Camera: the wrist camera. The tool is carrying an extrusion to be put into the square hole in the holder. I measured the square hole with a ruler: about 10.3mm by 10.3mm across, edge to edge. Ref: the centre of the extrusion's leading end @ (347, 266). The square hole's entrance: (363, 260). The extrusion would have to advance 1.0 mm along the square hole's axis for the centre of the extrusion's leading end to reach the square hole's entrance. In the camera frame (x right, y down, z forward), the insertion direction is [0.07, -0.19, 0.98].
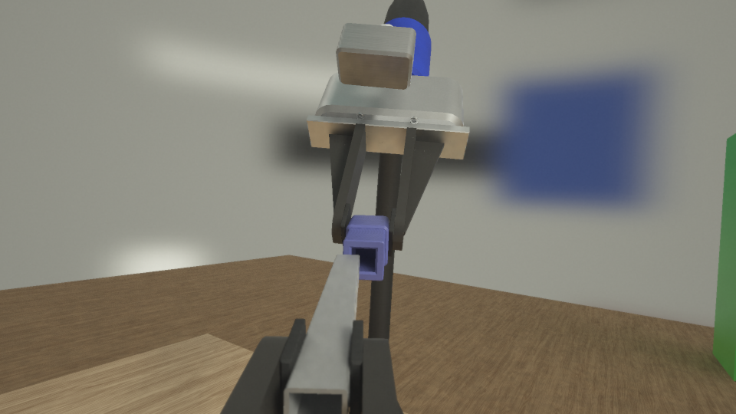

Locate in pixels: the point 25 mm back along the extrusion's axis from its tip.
(344, 283)
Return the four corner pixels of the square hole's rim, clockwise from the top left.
(351, 248), (375, 249), (374, 272), (351, 271)
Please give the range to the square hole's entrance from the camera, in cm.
15.9 cm
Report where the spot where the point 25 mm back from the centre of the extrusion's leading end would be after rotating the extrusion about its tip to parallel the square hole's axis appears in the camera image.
(339, 289)
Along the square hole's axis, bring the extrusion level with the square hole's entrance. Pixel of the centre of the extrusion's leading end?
(347, 265)
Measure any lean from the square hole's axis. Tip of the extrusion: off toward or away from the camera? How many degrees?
Away, 7°
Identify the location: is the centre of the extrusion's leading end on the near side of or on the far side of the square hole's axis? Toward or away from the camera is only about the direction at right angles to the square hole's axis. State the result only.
Far side
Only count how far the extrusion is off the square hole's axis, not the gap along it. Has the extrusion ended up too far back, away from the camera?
Yes
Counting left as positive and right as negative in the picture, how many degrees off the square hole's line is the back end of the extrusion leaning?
-2°
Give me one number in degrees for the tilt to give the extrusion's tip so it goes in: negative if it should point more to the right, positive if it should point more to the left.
-2°
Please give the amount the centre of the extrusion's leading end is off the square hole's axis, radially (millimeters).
7.0 mm
